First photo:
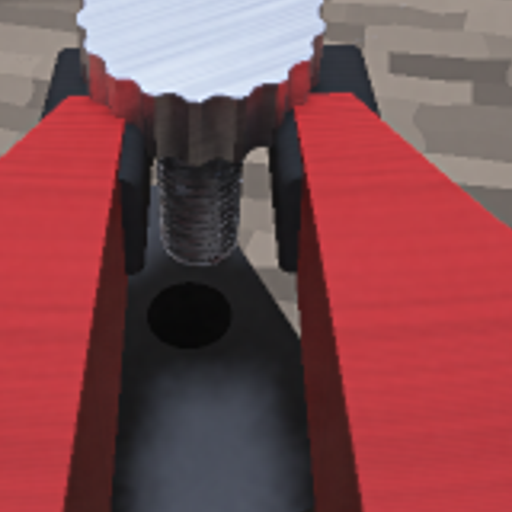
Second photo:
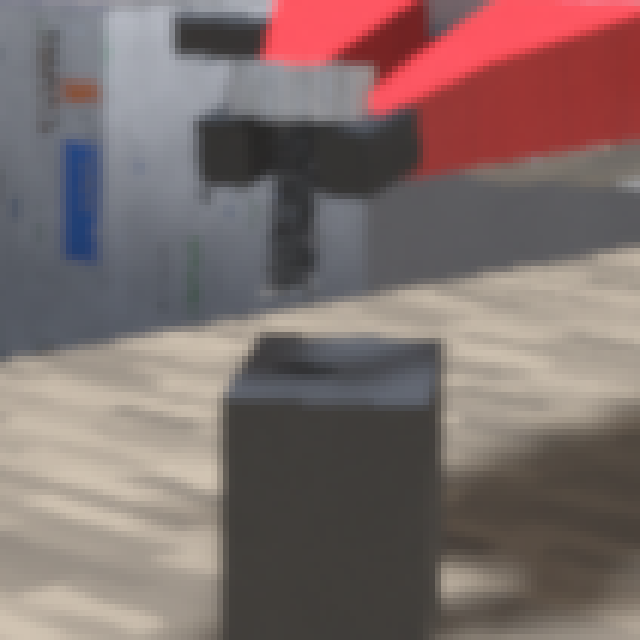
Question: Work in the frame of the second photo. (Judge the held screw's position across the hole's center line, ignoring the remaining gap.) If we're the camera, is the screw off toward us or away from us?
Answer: toward us

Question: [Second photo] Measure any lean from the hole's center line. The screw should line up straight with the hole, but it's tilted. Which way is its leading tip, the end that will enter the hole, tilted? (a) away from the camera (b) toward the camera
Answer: b

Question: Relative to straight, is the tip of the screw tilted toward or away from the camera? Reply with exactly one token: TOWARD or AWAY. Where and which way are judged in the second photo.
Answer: TOWARD

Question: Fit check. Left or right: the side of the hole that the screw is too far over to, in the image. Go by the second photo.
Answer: Left

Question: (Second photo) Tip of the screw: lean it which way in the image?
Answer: Right
